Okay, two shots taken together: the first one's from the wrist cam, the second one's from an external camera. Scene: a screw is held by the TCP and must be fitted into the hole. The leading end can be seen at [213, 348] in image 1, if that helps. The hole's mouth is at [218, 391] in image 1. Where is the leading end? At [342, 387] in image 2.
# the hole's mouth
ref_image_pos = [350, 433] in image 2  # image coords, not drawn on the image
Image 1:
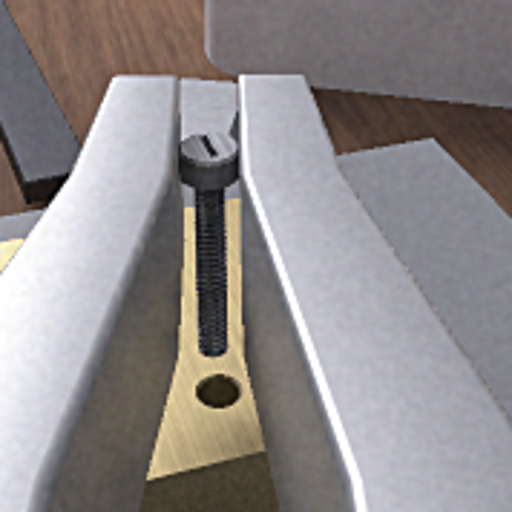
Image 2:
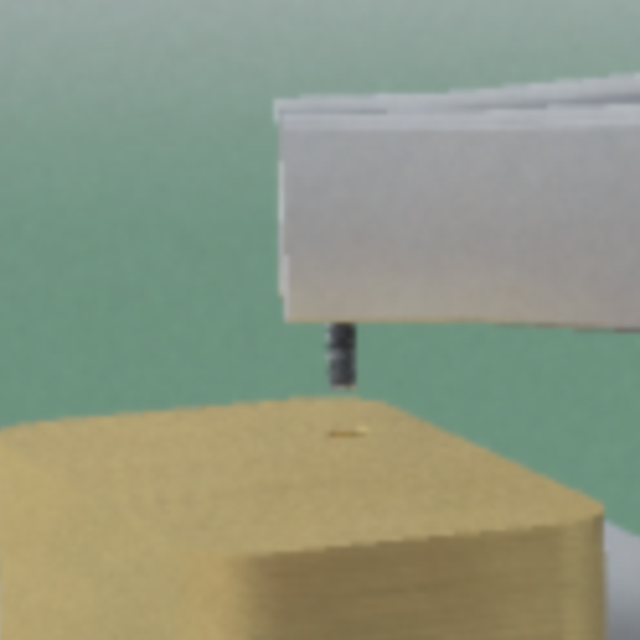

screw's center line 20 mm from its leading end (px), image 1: [209, 164]
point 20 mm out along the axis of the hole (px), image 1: [215, 210]
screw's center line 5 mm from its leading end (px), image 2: [341, 334]
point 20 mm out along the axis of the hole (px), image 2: [345, 220]
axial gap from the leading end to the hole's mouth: 4.4 mm
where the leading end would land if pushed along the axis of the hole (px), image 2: [343, 434]
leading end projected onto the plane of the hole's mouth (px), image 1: [213, 386]
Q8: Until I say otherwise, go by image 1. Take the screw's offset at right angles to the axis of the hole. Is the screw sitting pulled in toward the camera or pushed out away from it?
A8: Pushed out away from the camera, 0.7 mm.
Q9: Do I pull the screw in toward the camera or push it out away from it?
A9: Pull it in toward the camera, 0.7 mm.
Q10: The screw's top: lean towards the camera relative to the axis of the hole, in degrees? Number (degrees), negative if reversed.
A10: 0.0
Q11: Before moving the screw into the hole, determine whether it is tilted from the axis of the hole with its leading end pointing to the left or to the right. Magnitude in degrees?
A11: 0.0°
